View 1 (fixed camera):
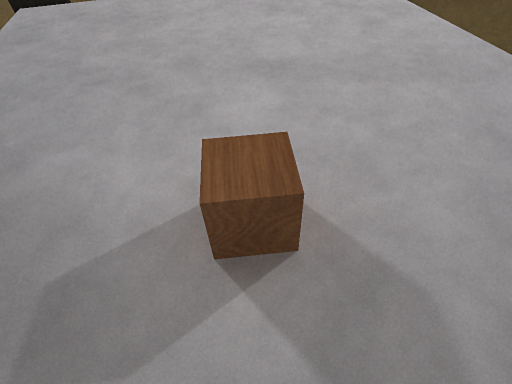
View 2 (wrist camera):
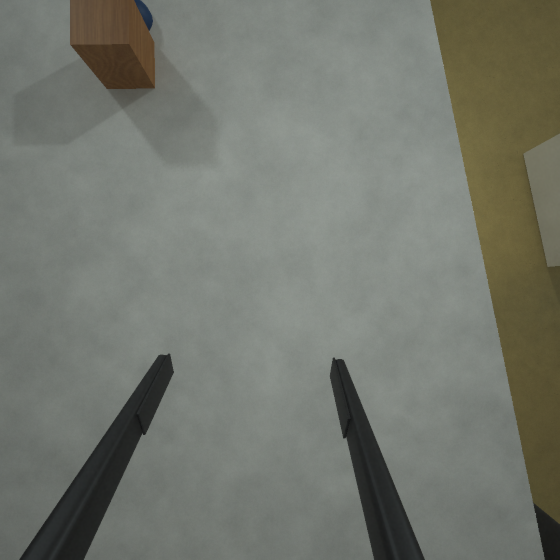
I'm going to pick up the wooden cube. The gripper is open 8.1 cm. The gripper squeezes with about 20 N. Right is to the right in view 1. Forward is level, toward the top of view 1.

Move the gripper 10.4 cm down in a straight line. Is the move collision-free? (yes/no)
yes
